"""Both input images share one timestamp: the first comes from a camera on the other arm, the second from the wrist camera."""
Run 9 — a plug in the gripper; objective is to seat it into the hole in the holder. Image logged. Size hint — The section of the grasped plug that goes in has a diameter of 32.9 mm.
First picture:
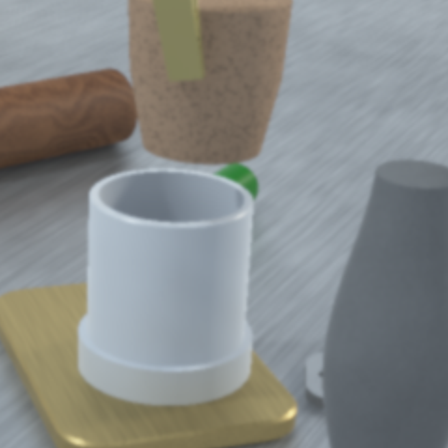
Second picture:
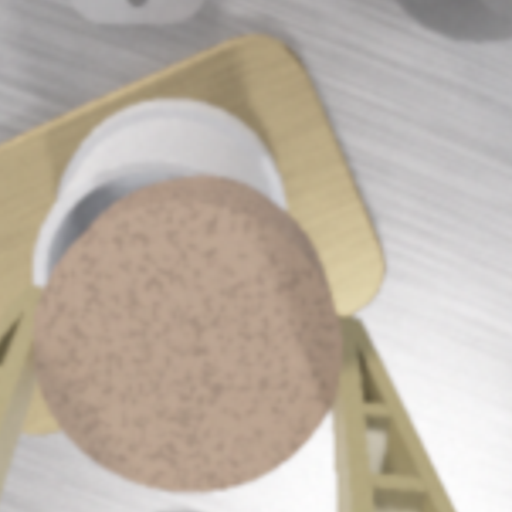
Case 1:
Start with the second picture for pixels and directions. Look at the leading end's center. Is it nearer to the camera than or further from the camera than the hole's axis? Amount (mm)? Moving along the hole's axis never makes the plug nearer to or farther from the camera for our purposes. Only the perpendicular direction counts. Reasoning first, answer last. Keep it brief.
The second picture: leading end at (207, 267), hole at (154, 279)
The first picture: leading end at (201, 146), hole at (171, 195)
Let g be the gap along the axis, d the offset away from the second picture's camera, and s the offset to the right in the second picture
s ≈ 7.0 mm
In the second picture it looks -3.5 mm out along the axis: 0.32 g + 0.95 d - 0.06 s = -3.5
In the first picture it looks 11.0 mm out along the axis: 0.94 g + 0.1 d - 0.34 s = 11.0
Solving: g = 15.1 mm, d = -8.3 mm
So: nearer, 8.3 mm

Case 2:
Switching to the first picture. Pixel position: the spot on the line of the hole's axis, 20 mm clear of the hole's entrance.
(175, 111)

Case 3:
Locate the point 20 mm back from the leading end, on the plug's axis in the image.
(206, 57)

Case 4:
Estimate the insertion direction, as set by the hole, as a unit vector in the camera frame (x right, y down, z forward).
[-0.06, 0.92, 0.39]

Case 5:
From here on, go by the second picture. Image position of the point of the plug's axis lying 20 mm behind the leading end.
(195, 315)

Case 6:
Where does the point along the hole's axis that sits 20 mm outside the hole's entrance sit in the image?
(142, 324)

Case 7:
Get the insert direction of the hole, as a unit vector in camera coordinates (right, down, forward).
[0.10, -0.38, 0.92]

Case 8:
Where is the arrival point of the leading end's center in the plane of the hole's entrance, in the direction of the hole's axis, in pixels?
(211, 237)

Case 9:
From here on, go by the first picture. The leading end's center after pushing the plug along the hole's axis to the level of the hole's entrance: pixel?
(198, 211)
